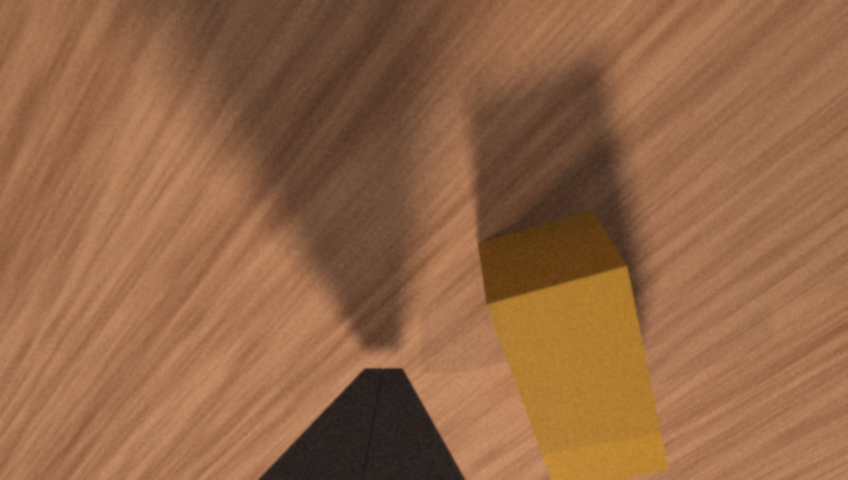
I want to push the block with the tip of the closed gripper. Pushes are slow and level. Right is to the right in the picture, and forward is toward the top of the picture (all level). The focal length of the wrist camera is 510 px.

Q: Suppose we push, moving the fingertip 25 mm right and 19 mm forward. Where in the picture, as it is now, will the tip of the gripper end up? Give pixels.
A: [529, 316]

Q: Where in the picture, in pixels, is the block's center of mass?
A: [573, 356]

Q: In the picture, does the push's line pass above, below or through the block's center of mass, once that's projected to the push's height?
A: Above it

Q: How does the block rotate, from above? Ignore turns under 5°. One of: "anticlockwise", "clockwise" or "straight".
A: clockwise

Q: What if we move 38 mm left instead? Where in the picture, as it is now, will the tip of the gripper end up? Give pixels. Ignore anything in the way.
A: [187, 390]
